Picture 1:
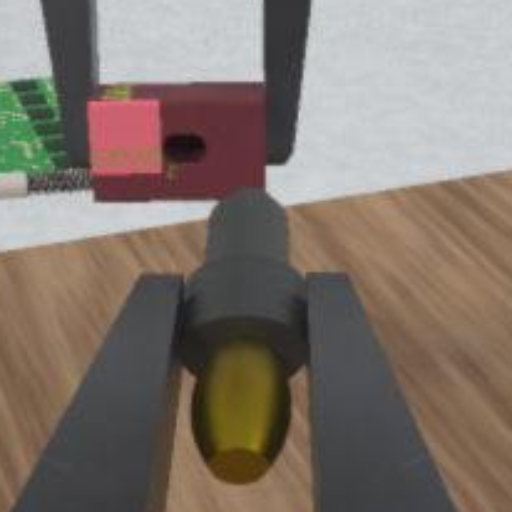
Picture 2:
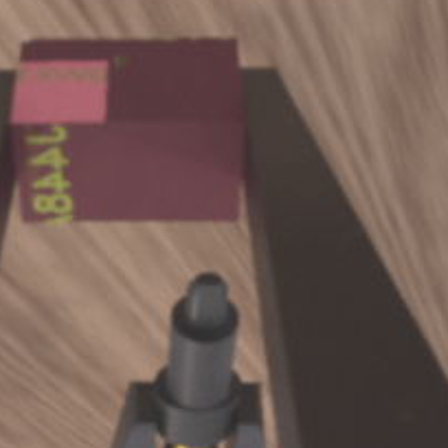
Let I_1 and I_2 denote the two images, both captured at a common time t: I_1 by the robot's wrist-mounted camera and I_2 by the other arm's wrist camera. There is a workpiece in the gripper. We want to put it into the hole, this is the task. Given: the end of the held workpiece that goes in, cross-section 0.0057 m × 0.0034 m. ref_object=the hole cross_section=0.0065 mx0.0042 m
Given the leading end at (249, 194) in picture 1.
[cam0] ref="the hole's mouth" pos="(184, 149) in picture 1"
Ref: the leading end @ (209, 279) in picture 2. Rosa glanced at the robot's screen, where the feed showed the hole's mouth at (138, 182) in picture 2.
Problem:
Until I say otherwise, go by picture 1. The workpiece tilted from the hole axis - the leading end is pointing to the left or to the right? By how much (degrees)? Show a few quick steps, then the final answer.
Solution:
Leading end at (249, 194)
50 mm back along its center line: (241, 390)
If it were straight, that would be at (255, 327)
The difference has a component of 13.8 px to the left
At about 10.8 px/mm, that's 13.8 / 10.8 = 1.3 mm
Its tail end leans asin(1.3 / 50) = 1° that way, so its leading end points to the right
Answer: right, 1 deg

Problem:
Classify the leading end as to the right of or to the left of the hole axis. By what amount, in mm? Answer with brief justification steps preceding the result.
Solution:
Leading end at (249, 194), hole at (184, 149)
Gap along the axis ≈ 19.9 mm
Pushed straight in, it lands at (248, 161)
Its miss has a component of 64.0 px to the right
Scale that way ≈ 6.98 px/mm
Offset = 64.0 / 6.98 = 9.2 mm
Answer: right, 9.2 mm

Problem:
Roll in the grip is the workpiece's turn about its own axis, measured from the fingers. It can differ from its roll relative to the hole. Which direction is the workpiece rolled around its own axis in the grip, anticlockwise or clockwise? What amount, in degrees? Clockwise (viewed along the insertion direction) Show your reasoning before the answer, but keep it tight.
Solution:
Across its leading end, its midline runs from (236, 195) to (263, 194)
Square in the fingers, that would run from (236, 195) to (263, 194)
So it's rolled about 0°
Answer: 0 deg

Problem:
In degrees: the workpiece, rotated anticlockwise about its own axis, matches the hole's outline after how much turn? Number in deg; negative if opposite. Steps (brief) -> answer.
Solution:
Across its leading end, its midline runs from (236, 195) to (263, 194)
Matched to the hole, that would run from (236, 195) to (263, 194)
So it's rolled about 0°
Answer: 0

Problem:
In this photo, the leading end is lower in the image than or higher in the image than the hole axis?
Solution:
lower

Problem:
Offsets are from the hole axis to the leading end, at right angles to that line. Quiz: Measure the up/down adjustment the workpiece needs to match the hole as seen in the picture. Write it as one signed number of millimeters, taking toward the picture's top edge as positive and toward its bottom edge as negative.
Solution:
+1.7 mm

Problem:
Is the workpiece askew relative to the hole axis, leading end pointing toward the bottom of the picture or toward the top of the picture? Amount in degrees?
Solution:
up, 7 deg

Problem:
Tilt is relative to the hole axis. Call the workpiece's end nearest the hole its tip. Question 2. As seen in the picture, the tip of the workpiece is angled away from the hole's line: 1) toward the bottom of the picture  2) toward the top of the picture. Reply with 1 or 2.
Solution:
2
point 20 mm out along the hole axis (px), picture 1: (178, 182)
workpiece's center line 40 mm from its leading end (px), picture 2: (194, 416)
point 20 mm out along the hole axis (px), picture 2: (140, 290)
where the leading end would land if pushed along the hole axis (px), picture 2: (213, 171)

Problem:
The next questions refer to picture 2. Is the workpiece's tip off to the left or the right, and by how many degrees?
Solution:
The right, 2°

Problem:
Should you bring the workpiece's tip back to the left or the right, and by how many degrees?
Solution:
The left, 2°
